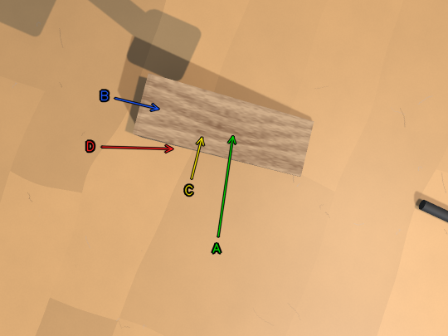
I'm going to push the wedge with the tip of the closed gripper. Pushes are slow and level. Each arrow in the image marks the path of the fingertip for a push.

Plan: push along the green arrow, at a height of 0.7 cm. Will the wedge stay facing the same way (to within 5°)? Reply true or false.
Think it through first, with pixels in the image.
The push goes from [218, 236] to [232, 136].
In the image, it goes mostly up.
The center of mass is at [205, 122].
The push's line passes right of the center of mass.
Pushing up, right of the center of mass, turns it counterclockwise.
Answer: false
